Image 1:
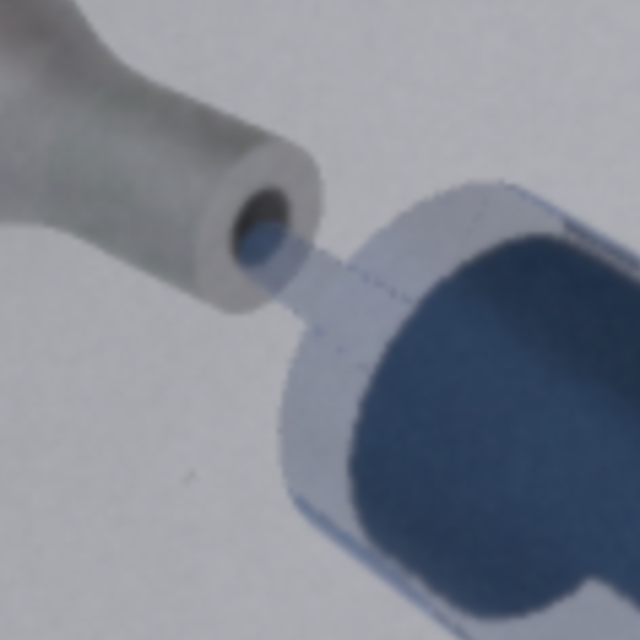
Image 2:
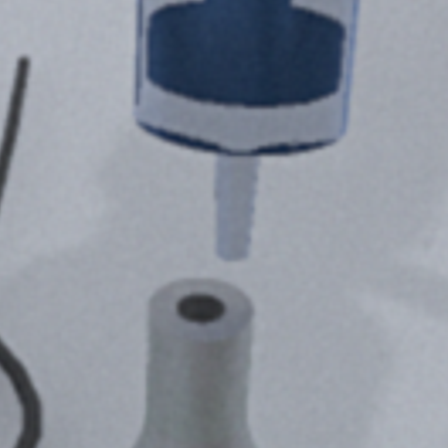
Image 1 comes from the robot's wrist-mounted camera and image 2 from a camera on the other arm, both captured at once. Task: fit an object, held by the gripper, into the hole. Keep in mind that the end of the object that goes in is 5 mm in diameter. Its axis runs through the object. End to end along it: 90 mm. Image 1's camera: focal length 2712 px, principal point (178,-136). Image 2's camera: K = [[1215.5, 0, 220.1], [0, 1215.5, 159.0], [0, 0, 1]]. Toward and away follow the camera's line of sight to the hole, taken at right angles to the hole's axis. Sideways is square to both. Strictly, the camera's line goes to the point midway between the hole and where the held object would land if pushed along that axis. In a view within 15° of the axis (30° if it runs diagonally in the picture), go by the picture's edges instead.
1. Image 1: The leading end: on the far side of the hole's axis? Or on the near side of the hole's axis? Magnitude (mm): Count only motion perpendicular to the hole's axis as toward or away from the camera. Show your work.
Image 1: leading end at (262,250), hole at (260,228)
Image 2: leading end at (231,253), hole at (200,308)
Let g be the gap along the axis, d the offset away from image 1's camera, and s the offset downward in image 1
s ≈ 1.3 mm
In image 1 it looks 0.7 mm out along the axis: 0.79 g + 0.61 d = 0.7
In image 2 it looks 6.4 mm out along the axis: 0.8 g - 0.36 d + 0.47 s = 6.4
Solving: g = 4.9 mm, d = -5.2 mm
=> near side, 5.2 mm
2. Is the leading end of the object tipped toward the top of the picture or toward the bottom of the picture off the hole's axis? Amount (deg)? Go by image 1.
up, 6 deg
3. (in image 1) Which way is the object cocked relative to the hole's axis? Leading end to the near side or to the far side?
far side
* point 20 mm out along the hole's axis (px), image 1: (491,338)
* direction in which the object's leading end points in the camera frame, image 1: [-0.59, -0.31, 0.75]
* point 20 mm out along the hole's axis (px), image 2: (206,156)
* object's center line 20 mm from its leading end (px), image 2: (242,90)
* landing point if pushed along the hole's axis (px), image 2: (230,288)
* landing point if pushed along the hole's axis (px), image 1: (208,224)
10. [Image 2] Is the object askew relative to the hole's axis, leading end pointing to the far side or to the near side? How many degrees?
near side, 8 deg
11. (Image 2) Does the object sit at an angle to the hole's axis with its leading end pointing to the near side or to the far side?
near side
